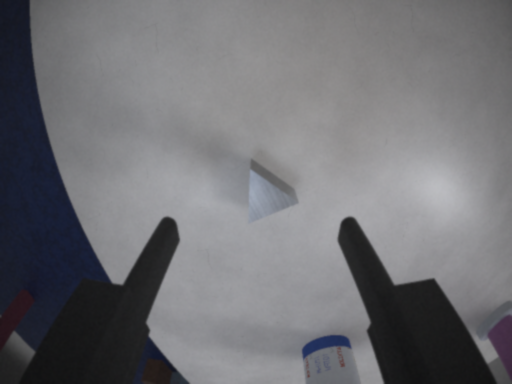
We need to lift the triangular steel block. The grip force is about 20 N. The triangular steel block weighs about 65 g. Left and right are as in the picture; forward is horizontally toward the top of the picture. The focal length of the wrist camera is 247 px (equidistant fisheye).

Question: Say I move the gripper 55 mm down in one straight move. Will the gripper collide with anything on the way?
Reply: Yes.

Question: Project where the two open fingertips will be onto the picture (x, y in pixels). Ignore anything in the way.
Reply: [202, 183] and [314, 183]

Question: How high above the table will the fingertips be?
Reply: -10 mm
